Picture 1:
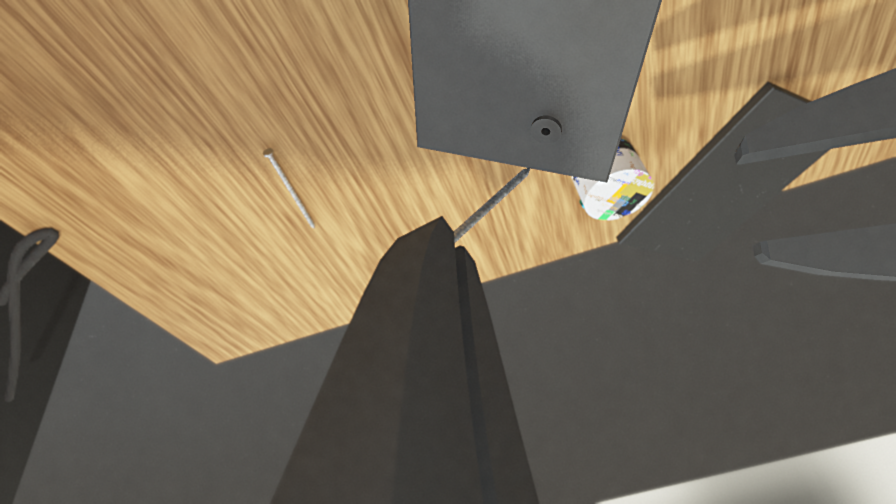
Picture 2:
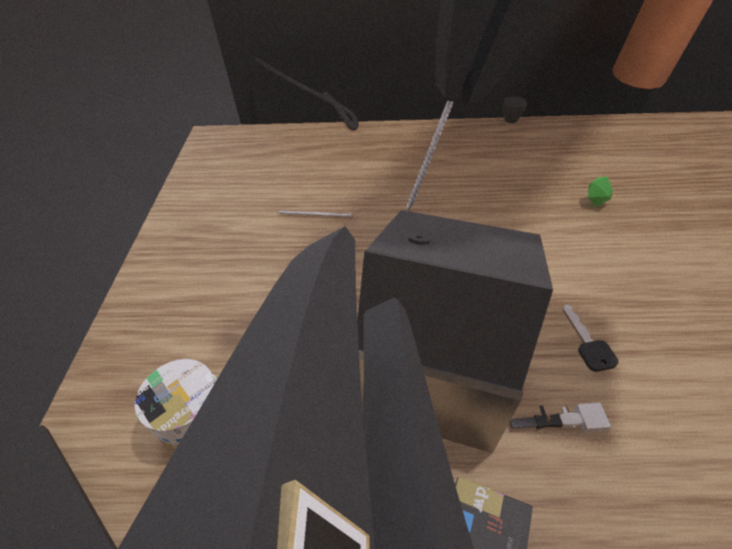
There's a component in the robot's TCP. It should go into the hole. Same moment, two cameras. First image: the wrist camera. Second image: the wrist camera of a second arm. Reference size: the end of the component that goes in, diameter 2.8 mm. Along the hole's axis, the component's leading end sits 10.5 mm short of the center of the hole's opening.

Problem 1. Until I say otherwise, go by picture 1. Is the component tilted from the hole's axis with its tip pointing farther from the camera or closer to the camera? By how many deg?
10° farther
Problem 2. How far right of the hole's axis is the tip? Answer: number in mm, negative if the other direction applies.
-1.6
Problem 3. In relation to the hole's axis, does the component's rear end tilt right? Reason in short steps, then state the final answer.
Tip at (530, 167)
30 mm back along its center line: (486, 207)
If it were straight, that would be at (511, 230)
The difference has a component of 30.2 px left
At about 3.24 px/mm, that's 30.2 / 3.24 = 9.3 mm
Its rear end leans asin(9.3 / 30) = 18° that way, so its tip points right
Final answer: no
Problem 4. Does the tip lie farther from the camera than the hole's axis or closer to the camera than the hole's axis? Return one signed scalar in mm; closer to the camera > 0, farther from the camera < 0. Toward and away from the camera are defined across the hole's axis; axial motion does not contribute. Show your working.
Picture 1: tip at (530, 167), hole at (545, 131)
Picture 2: tip at (406, 212), hole at (419, 237)
Let g be the gap along the axis, d the offset away from picture 1's camera, and s the offset to the right in picture 1
s ≈ -1.6 mm
In picture 1 it looks 13.0 mm out along the axis: 0.61 g + 0.79 d + 0.01 s = 13.0
In picture 2 it looks 11.1 mm out along the axis: 0.95 g + 0.07 d - 0.32 s = 11.1
Solving: g = 10.5 mm, d = 8.3 mm
Final answer: -8.3
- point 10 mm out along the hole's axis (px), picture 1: (540, 149)
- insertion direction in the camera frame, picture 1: [0.29, -0.73, 0.62]
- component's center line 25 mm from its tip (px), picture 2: (426, 162)
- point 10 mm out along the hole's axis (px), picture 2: (422, 217)
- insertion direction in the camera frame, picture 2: [-0.10, 0.90, 0.42]
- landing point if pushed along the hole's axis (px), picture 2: (404, 232)
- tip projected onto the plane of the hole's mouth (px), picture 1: (535, 148)
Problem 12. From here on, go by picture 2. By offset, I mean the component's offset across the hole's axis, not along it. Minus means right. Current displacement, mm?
7.7 mm
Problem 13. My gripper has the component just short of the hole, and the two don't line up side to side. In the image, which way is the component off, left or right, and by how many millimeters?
Left, 7.7 mm
